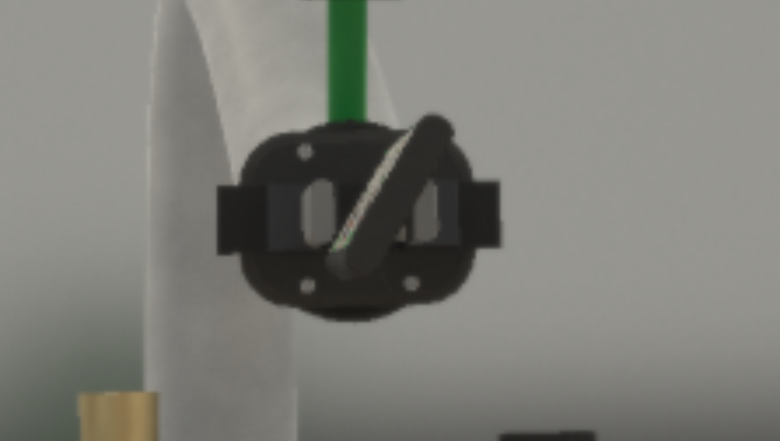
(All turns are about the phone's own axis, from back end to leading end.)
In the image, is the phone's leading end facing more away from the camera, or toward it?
toward
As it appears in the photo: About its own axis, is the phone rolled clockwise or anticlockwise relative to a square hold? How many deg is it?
31.5° clockwise
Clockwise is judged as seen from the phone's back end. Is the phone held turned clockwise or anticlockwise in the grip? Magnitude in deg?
31.5° anticlockwise
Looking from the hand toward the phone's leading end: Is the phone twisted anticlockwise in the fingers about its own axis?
yes
